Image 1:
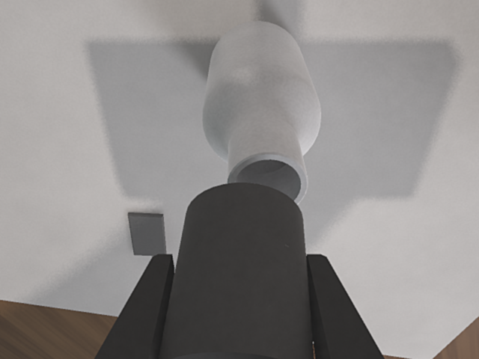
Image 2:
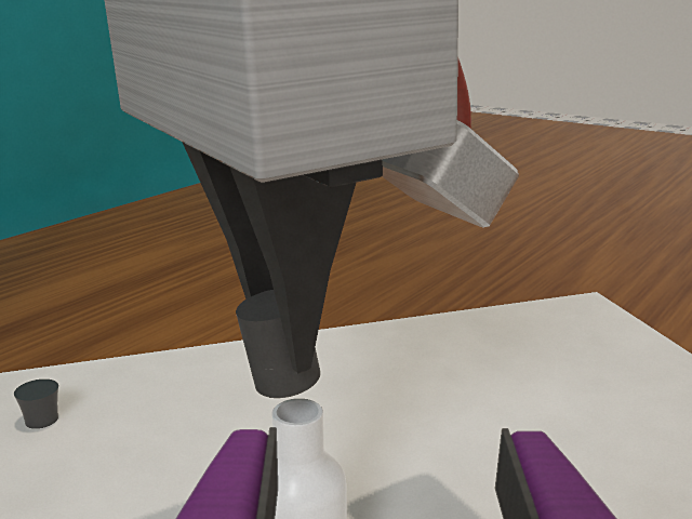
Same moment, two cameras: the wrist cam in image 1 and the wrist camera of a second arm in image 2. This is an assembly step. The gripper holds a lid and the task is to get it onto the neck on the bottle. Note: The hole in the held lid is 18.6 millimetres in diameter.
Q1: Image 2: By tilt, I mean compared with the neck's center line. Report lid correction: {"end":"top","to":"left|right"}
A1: {"end":"top","to":"right"}
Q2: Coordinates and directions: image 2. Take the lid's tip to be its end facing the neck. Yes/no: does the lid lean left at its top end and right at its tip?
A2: yes
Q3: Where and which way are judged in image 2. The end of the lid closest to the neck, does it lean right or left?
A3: It leans right.
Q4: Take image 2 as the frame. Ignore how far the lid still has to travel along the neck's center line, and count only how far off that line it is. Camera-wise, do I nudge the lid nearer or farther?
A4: nearer
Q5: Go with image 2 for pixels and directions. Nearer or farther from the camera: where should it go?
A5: nearer
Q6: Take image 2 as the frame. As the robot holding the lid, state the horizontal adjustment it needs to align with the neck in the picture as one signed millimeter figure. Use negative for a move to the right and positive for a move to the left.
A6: -2.9 mm
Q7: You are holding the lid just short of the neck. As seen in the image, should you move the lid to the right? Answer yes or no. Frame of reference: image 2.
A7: Yes
